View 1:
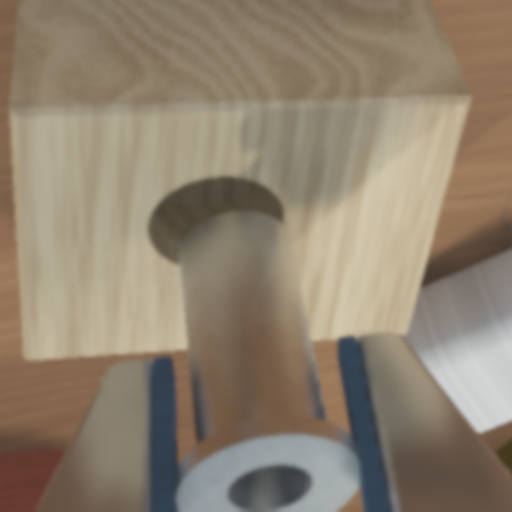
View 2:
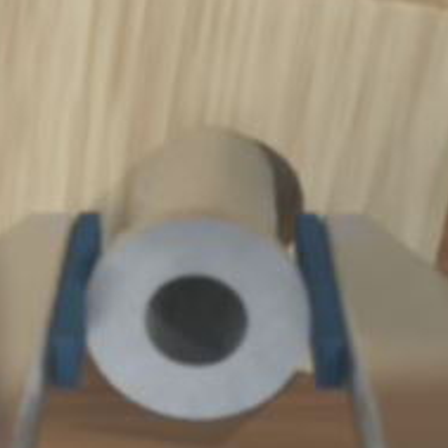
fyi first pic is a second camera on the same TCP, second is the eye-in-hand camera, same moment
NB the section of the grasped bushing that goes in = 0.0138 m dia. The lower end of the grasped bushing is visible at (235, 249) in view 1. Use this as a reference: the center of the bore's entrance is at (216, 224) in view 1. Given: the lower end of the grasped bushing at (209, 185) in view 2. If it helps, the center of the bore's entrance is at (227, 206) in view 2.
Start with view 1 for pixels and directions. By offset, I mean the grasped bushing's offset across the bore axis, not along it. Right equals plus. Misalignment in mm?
1.9 mm
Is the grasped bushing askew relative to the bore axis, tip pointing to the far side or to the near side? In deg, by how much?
0°
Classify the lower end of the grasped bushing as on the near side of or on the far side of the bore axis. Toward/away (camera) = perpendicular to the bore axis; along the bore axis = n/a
Far side
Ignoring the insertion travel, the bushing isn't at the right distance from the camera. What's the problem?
It's too far from the camera.
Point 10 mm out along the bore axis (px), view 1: (225, 292)
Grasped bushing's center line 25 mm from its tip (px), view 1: (263, 442)
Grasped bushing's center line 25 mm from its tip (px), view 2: (198, 293)
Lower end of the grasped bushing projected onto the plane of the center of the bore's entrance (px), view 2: (210, 179)
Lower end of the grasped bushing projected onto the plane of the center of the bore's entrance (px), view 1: (234, 238)
